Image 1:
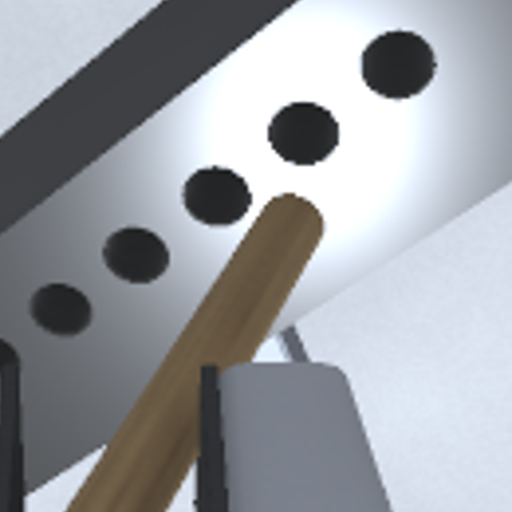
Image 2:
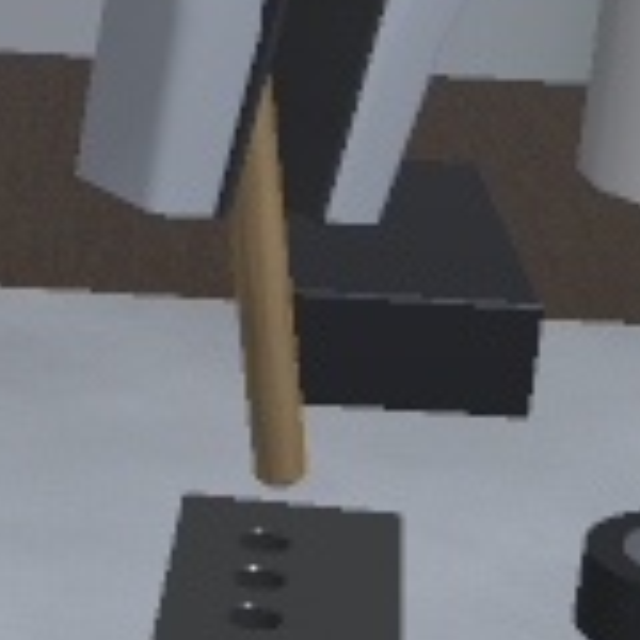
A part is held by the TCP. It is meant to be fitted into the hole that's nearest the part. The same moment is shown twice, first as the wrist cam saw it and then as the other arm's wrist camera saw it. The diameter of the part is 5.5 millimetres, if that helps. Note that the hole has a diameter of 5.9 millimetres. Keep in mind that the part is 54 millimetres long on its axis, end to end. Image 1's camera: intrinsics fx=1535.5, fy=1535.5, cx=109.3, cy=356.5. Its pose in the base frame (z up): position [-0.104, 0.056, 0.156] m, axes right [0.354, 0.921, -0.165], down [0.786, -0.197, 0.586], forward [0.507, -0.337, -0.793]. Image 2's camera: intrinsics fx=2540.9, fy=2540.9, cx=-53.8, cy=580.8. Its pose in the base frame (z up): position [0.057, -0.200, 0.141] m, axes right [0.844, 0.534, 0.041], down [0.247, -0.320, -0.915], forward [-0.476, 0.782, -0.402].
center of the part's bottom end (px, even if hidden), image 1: (295, 218)

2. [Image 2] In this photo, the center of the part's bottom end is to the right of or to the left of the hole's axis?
right
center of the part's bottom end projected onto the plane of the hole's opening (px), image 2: (270, 582)

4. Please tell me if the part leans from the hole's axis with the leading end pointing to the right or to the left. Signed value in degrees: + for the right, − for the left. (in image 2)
+10

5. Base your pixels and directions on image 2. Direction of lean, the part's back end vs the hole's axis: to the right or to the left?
left
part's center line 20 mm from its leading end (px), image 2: (264, 303)
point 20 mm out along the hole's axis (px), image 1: (287, 254)

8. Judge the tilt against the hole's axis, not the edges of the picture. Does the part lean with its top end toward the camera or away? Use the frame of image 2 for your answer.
toward

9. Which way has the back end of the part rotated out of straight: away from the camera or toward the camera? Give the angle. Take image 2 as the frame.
Toward the camera, 7°

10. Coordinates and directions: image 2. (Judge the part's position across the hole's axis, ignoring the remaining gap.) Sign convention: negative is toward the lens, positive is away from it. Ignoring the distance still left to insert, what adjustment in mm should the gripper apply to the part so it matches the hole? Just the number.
1.0

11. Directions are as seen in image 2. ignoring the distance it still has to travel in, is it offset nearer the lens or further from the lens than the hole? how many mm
nearer the lens, 1.0 mm
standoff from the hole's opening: 11.8 mm
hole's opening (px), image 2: (259, 577)
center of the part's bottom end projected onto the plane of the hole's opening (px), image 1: (304, 150)
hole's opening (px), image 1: (303, 133)
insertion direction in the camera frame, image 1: [0.17, -0.59, 0.79]
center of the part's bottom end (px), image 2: (281, 479)
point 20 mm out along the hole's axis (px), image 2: (276, 401)
